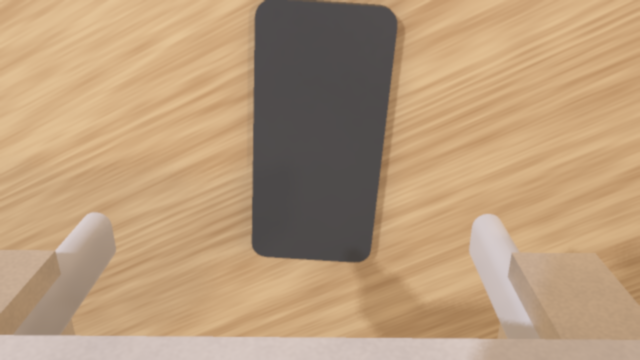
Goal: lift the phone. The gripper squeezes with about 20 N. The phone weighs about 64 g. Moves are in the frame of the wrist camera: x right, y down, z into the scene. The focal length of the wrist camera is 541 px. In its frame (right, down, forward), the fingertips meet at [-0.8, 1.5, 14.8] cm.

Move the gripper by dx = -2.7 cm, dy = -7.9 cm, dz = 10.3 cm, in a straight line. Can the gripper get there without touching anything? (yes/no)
yes
